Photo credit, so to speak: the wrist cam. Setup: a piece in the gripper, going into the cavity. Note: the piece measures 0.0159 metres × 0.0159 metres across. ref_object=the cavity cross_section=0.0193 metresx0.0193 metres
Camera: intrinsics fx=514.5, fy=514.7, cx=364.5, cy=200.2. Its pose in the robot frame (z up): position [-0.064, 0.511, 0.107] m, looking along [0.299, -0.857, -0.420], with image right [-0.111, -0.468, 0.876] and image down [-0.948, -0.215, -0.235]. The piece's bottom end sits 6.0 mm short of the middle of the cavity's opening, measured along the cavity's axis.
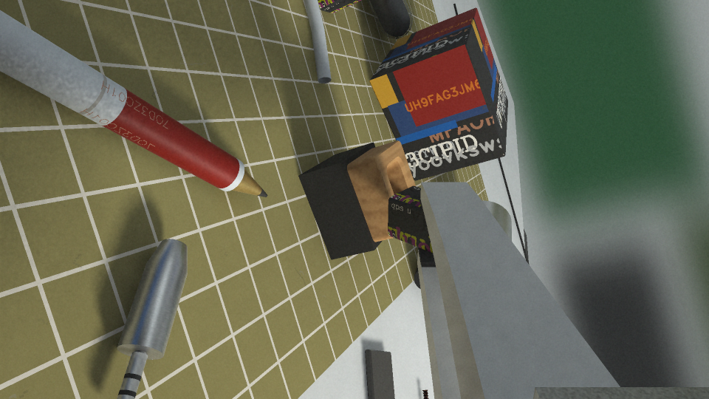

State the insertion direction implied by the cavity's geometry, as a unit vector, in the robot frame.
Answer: [0.00, 0.00, -1.00]
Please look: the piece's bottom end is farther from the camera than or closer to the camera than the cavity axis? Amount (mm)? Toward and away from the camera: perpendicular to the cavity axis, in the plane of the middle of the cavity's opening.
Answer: 24 mm closer
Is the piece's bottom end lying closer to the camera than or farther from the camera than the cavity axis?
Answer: closer
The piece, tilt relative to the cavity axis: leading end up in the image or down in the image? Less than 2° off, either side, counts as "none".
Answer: up
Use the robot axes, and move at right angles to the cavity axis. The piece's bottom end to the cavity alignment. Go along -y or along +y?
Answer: -y
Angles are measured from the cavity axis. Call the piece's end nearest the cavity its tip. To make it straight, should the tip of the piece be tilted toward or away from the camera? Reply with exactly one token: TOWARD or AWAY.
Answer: TOWARD
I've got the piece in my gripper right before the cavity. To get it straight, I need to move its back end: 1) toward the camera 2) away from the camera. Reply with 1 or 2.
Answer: 2
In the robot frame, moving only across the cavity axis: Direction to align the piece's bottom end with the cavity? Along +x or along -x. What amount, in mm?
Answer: 16 mm +x
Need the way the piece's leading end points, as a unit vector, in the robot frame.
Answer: [0.52, -0.11, -0.85]
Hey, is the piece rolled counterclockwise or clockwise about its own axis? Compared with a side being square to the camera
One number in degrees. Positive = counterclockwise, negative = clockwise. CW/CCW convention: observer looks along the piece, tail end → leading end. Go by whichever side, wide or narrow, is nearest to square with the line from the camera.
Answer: 30
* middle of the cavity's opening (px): [401, 185]
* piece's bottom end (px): [400, 210]
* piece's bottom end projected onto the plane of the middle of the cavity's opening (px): [385, 213]
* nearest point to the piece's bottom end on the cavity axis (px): [415, 181]
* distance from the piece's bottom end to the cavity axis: 26 mm
